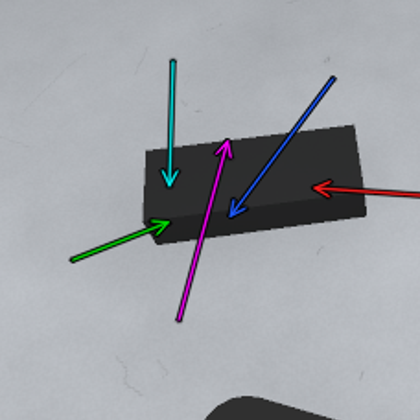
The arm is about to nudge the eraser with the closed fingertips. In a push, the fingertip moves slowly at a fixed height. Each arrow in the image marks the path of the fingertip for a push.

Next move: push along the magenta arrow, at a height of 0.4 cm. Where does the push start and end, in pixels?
From [178, 320] to [227, 141]

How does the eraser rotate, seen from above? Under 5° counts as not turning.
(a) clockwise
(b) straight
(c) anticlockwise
a
